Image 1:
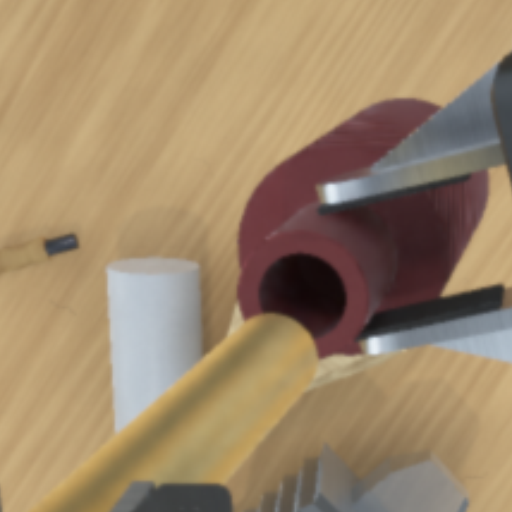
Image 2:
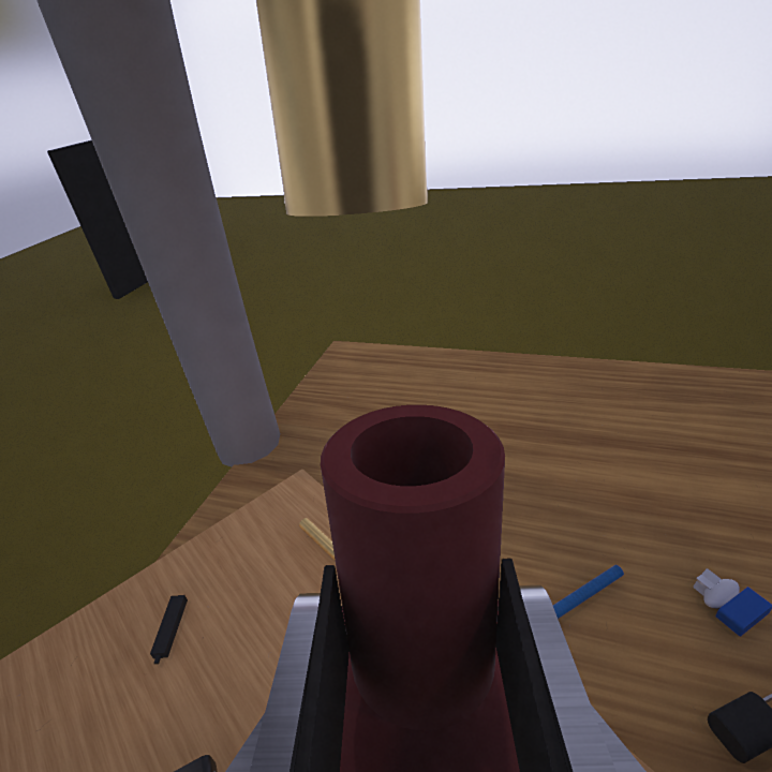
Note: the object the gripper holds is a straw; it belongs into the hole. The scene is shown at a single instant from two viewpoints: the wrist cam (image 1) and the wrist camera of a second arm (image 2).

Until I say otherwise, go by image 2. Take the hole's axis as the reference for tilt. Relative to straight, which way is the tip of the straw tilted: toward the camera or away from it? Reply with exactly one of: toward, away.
toward

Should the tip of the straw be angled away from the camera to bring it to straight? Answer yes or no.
yes

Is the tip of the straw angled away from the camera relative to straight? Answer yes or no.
no

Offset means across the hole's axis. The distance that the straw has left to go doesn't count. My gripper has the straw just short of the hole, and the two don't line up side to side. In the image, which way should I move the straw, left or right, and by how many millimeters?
Right, 3 mm

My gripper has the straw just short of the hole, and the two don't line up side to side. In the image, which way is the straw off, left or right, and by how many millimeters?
Left, 3 mm

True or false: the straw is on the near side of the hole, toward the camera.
False

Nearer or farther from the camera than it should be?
farther

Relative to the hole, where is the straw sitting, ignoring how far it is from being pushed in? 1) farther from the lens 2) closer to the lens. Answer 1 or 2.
1
